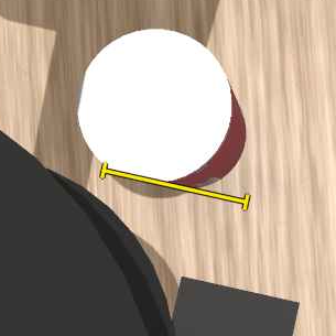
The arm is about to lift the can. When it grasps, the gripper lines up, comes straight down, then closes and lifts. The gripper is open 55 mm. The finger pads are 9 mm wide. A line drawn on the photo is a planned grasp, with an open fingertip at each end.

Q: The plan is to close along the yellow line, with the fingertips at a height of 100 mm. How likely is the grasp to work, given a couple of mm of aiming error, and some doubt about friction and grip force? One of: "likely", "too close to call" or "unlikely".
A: unlikely
